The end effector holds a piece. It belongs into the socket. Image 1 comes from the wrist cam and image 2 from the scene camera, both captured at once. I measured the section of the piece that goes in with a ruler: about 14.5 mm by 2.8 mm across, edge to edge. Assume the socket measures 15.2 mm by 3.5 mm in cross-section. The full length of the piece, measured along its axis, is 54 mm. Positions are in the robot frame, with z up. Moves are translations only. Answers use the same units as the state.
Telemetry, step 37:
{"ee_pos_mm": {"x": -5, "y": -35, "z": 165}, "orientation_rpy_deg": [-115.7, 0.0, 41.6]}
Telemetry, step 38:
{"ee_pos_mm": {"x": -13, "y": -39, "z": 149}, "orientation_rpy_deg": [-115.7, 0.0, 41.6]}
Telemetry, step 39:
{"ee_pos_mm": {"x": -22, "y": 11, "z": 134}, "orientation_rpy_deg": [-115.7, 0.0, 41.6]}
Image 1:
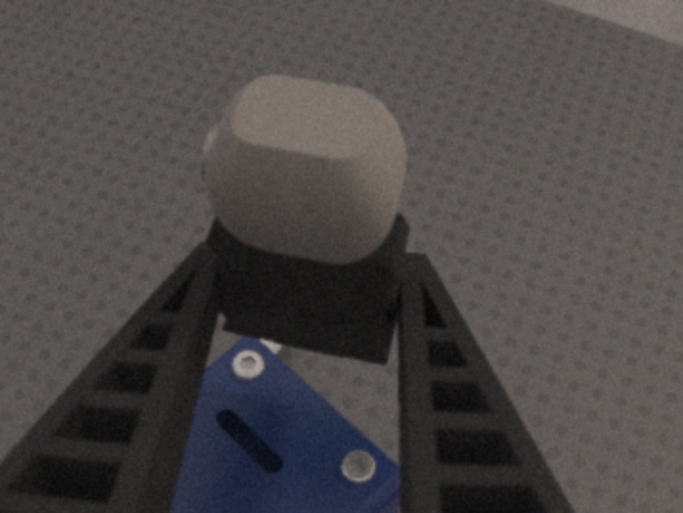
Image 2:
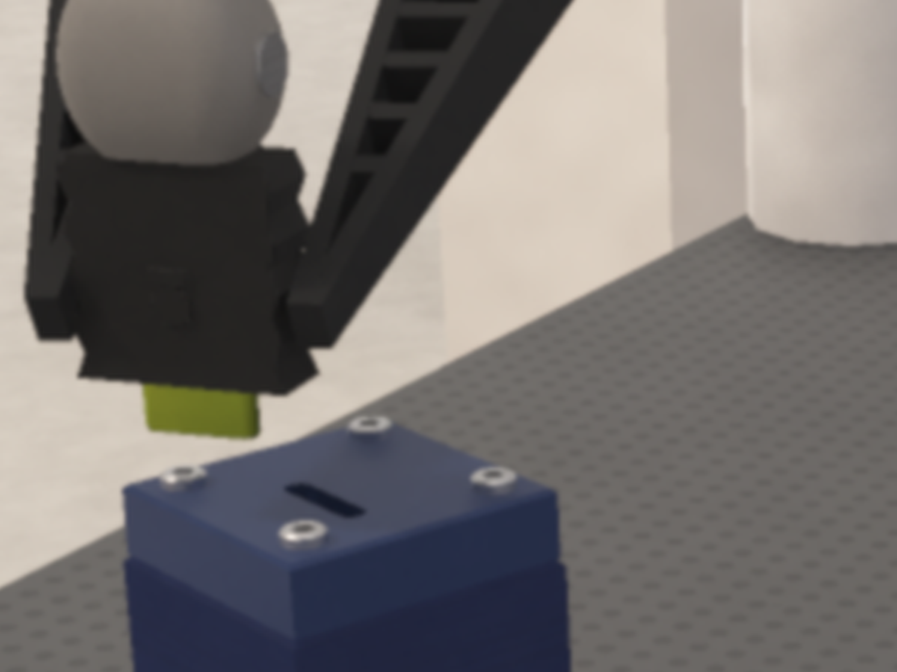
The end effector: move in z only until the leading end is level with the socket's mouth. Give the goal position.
{"x": -22, "y": 11, "z": 121}
